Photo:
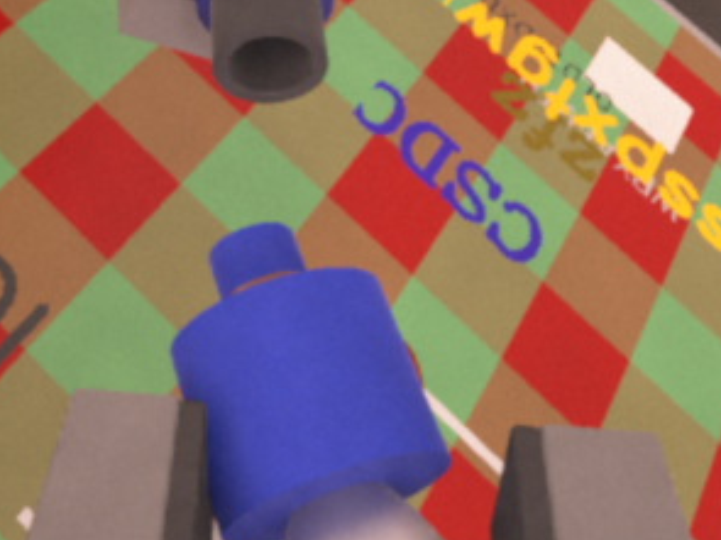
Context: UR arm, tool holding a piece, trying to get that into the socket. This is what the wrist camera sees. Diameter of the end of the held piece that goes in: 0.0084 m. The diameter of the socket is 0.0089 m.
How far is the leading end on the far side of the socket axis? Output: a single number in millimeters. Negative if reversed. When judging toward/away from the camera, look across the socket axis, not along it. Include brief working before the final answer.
Leading end at (249, 244), socket at (270, 66)
Gap along the axis ≈ 19.5 mm
Pushed straight in, it lands at (240, 82)
Its miss has a component of 14.7 px away from the camera
Scale that way ≈ 6.19 px/mm
Offset = 14.7 / 6.19 = 2.4 mm
Answer: 2.4
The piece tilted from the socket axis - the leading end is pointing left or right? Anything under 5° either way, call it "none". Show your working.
Leading end at (249, 244)
20 mm back along its center line: (324, 462)
If it were straight, that would be at (262, 460)
The difference has a component of 62.2 px right
At about 12.23 px/mm, that's 62.2 / 12.23 = 5.1 mm
Its rear end leans asin(5.1 / 20) = 15° that way, so its leading end points left
Answer: Left
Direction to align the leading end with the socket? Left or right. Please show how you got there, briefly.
Leading end at (249, 244), socket at (270, 66)
Gap along the axis ≈ 19.5 mm
Pushed straight in, it lands at (240, 82)
Its miss has a component of 30.4 px left
Scale that way ≈ 9.52 px/mm
Offset = 30.4 / 9.52 = 3.2 mm
Answer: Right
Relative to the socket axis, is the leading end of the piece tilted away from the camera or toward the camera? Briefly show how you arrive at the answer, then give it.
If it were straight, the piece would be seen about 58° from end-on
It's seen about 67° from end-on
Its rear end leans 67 - 58 = 9° away from the camera, so its leading end points toward the camera
Answer: Toward
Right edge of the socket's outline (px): (312, 63)
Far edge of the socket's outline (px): (271, 93)
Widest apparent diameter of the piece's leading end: 85 px
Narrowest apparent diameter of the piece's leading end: 34 px
